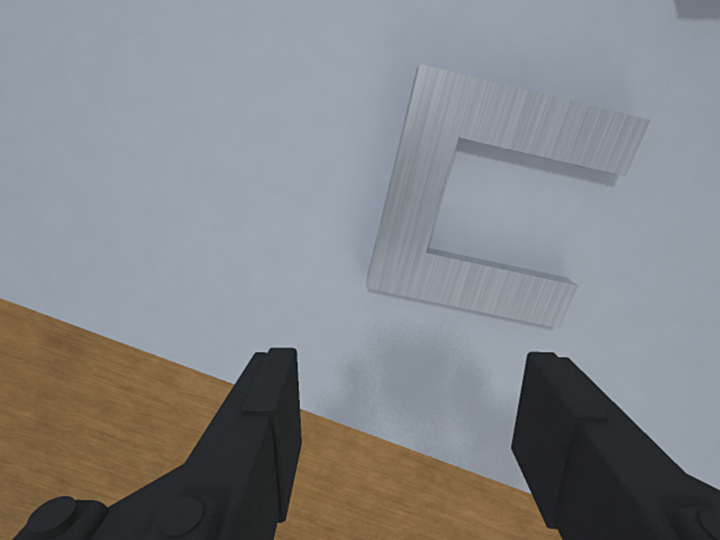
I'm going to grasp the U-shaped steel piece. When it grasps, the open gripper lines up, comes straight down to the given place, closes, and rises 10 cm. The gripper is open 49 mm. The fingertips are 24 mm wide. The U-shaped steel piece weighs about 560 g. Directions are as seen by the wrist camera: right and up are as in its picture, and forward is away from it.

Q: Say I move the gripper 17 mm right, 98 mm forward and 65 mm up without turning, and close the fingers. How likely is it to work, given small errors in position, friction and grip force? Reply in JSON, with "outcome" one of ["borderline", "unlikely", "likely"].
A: {"outcome": "likely"}

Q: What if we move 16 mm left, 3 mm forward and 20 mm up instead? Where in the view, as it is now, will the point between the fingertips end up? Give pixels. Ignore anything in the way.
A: (337, 310)

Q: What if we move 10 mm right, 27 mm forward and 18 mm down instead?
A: (429, 432)

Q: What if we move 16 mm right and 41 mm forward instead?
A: (440, 358)
